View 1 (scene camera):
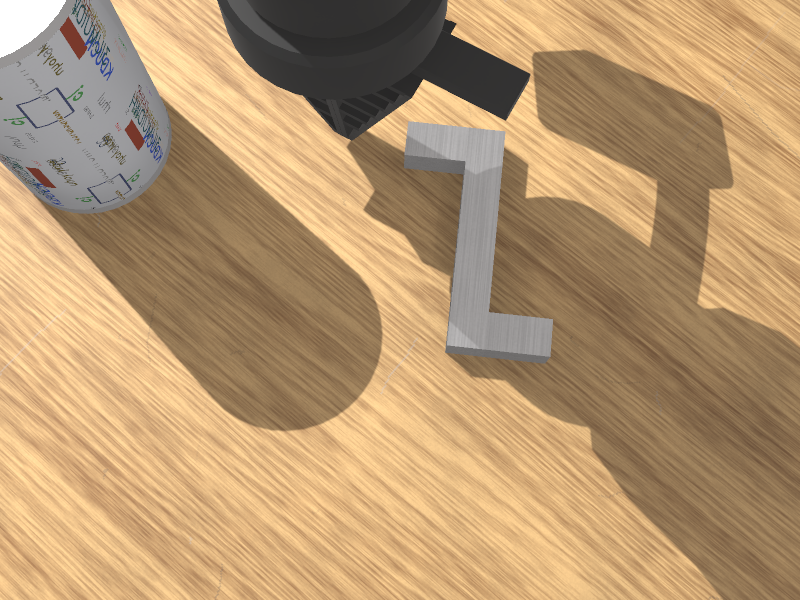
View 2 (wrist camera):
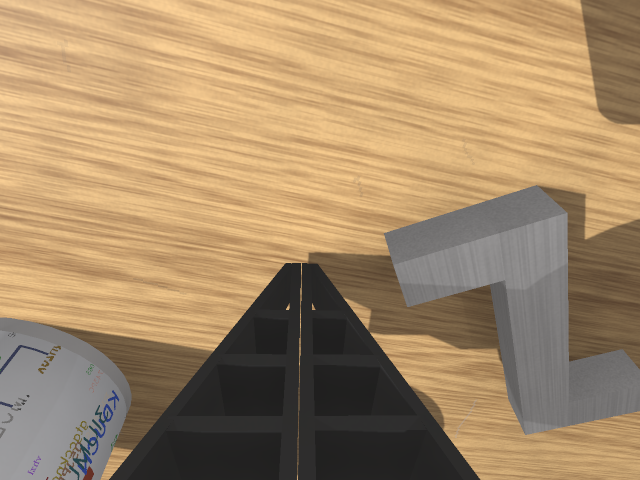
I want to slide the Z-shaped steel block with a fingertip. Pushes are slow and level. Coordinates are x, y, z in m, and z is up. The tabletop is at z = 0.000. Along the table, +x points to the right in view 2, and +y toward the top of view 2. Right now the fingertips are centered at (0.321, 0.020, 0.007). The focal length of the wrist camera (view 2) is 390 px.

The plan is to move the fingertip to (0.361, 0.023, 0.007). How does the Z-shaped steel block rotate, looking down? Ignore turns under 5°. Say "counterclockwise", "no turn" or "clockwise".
clockwise

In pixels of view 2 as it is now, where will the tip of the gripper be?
(456, 266)

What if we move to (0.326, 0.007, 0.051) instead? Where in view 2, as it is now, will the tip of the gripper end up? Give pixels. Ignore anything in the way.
(330, 479)
